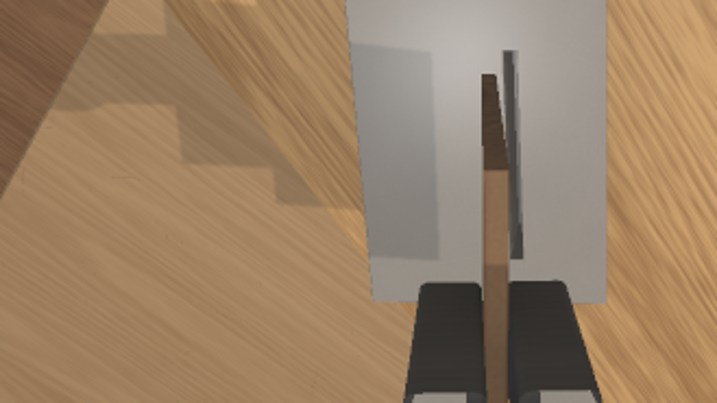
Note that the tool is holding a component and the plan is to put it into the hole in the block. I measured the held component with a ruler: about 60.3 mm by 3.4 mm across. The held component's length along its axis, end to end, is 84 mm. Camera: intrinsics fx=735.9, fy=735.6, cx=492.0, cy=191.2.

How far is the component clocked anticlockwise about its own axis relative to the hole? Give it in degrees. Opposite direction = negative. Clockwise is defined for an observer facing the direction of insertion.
-2

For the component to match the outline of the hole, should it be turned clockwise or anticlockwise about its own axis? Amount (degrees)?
anticlockwise, 2°

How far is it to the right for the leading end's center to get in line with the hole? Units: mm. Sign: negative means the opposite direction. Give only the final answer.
3.7

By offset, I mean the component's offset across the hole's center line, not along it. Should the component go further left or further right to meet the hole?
right

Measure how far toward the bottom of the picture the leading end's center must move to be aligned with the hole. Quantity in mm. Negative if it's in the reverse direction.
-2.7

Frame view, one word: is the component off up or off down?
down

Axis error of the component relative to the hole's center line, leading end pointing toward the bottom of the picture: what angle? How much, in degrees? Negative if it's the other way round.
-1

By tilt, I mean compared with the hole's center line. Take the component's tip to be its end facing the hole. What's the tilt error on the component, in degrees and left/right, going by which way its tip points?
7° left

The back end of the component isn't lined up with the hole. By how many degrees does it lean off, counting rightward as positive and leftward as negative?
+7°
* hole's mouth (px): [513, 159]
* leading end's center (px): [489, 195]
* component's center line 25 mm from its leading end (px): [490, 229]
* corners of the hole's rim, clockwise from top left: [502, 51], [516, 50], [523, 259], [510, 259]
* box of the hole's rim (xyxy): [502, 50, 523, 259]
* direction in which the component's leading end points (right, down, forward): [-0.02, -0.30, 0.95]
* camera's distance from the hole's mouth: 20.9 cm

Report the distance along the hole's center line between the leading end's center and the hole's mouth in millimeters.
Hard to tell when looking along the axis: roughly 16 to 38 mm. A side view would settle it.
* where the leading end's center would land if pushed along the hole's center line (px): [500, 167]
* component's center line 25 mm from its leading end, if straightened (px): [476, 227]
